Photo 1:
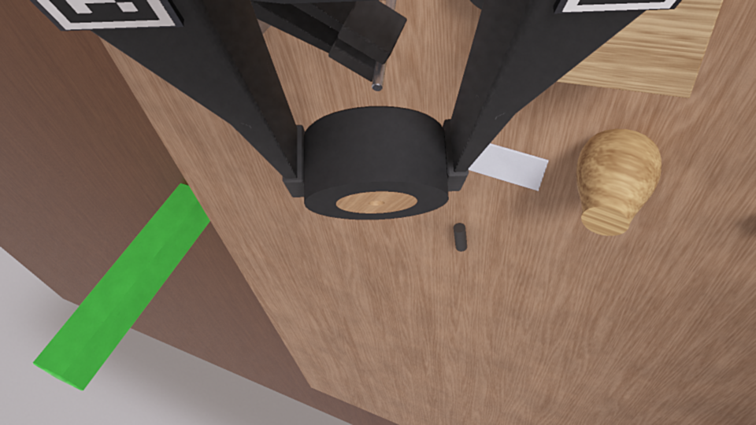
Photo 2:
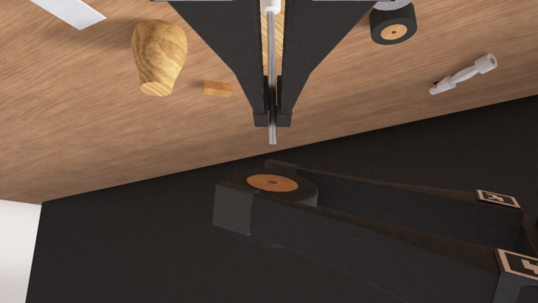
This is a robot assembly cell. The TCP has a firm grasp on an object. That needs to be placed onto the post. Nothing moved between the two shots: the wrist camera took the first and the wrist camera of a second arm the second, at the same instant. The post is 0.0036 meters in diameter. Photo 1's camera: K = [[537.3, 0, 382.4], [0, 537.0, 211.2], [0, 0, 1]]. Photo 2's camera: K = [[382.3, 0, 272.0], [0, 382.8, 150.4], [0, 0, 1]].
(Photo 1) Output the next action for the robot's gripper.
Tilt the object's back end 10.5 degrees to the left and 11.7 degrees nearer to the camera, pivoting on its leading end. Shift the object 1.4 mm to the left and 1.1 mm nearer to the camera. Then guide it straight on.
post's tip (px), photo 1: (377, 88)
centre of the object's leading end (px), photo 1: (374, 135)
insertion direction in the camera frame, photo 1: [0.12, -0.89, 0.45]
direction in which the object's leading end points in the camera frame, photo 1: [-0.04, -0.97, 0.25]
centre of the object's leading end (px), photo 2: (272, 182)
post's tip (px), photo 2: (273, 144)
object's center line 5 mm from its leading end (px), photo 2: (271, 192)
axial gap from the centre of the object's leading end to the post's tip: 17.0 mm
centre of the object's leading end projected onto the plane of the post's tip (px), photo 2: (271, 144)
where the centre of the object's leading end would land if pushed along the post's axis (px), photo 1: (380, 91)
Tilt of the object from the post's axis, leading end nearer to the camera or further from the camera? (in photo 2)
nearer
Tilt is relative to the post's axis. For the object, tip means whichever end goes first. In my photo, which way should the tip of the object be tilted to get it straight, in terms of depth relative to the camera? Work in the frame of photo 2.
Away from the camera
